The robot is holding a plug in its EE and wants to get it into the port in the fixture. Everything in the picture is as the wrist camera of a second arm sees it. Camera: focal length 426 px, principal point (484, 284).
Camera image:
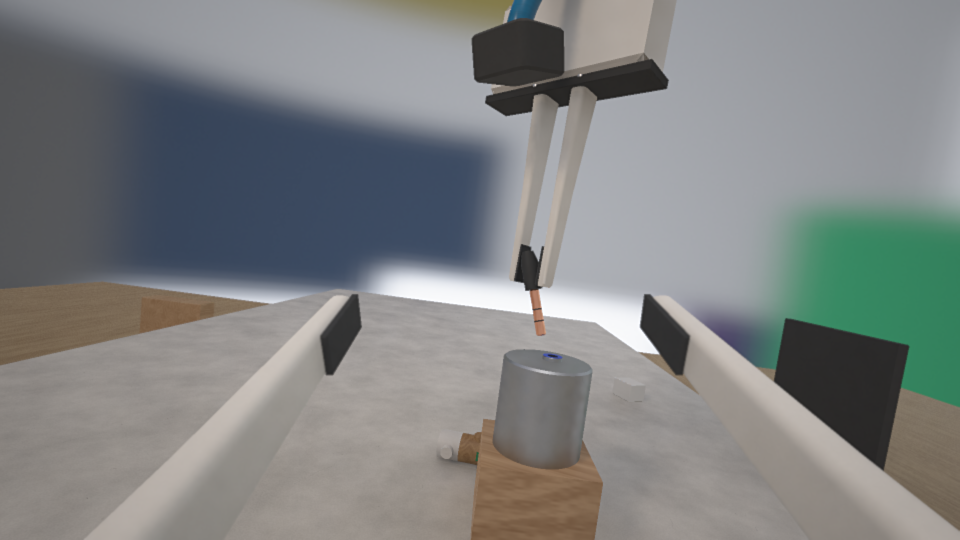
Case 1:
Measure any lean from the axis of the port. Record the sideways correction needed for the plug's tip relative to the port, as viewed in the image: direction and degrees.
Left, 17°
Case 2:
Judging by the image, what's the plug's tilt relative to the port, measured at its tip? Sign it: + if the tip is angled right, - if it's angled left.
17°
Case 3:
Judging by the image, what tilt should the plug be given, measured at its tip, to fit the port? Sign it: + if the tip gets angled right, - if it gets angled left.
-17°
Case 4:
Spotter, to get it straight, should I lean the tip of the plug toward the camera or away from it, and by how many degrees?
Away from the camera, 8°
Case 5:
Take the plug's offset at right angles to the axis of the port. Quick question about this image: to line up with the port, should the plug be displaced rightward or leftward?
It should be displaced rightward.
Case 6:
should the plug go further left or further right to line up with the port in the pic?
further right
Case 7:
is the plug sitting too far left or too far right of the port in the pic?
too far left
